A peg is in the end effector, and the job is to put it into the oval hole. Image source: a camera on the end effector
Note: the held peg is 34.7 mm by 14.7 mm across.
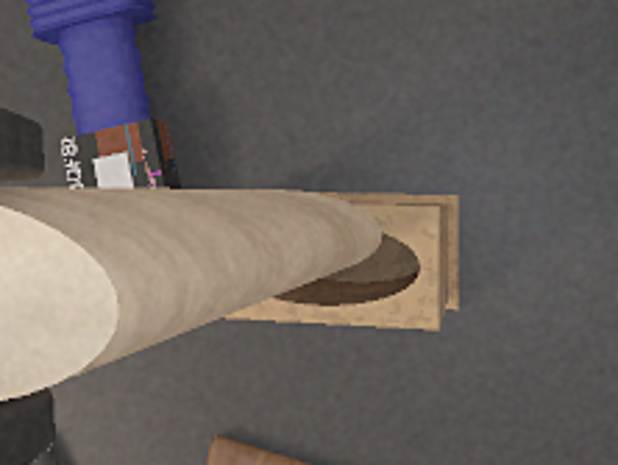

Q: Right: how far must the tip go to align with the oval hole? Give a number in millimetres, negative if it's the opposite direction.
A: 6
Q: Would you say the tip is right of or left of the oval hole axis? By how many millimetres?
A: 6 mm left
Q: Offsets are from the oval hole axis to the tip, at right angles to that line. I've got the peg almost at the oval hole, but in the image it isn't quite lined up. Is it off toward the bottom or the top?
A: top
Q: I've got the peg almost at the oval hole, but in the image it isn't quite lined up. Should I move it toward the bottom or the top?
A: bottom
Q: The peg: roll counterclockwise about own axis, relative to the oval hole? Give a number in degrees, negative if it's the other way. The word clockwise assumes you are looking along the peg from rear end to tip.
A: 0
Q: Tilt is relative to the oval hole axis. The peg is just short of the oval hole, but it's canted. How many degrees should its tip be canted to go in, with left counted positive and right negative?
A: +3°
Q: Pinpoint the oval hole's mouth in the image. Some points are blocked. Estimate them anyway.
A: (319, 263)
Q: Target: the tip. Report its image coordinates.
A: (280, 232)
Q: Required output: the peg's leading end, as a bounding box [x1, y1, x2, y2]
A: [186, 189, 379, 274]
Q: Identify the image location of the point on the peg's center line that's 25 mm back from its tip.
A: (245, 237)
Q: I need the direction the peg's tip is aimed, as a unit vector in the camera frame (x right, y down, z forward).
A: [0.35, 0.08, 0.93]
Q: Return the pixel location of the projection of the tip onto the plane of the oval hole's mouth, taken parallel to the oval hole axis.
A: (287, 230)
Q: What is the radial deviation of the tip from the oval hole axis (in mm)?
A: 8
